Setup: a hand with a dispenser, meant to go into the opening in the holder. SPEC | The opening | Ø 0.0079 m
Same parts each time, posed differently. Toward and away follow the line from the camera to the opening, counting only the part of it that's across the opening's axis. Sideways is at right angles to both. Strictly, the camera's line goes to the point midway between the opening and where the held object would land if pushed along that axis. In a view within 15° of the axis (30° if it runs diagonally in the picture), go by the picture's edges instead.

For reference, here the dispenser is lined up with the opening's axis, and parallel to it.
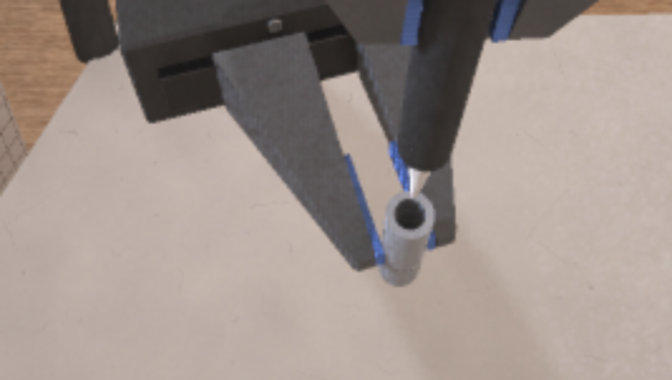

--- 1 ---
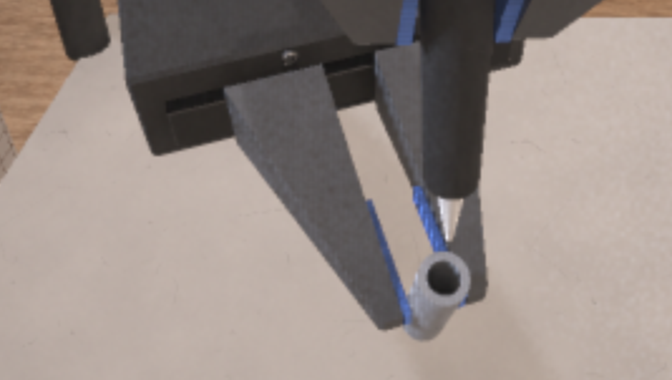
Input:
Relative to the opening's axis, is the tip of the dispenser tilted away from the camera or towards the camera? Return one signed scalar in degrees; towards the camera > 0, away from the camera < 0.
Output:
5

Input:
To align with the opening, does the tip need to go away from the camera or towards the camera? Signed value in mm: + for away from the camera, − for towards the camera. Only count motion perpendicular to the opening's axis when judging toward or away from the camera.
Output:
-6
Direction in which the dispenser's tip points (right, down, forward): [0.06, 0.67, 0.74]

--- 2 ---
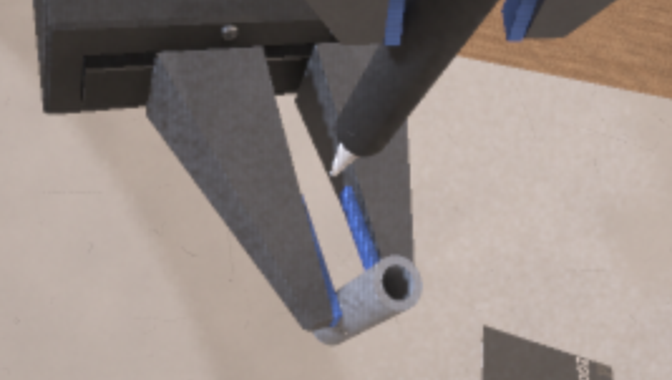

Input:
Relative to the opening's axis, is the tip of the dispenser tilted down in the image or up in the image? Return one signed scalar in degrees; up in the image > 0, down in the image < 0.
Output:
3

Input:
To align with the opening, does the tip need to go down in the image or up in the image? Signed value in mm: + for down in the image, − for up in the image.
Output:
22
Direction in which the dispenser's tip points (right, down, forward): [-0.25, 0.48, 0.84]

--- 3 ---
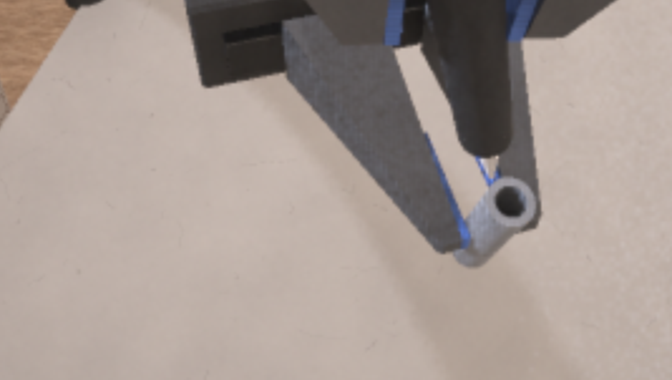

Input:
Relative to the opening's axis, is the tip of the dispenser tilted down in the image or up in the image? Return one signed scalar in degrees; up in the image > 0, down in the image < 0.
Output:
0

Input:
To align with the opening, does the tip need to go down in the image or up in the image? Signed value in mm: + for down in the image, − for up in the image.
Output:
4
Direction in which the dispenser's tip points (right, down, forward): [0.18, 0.50, 0.85]
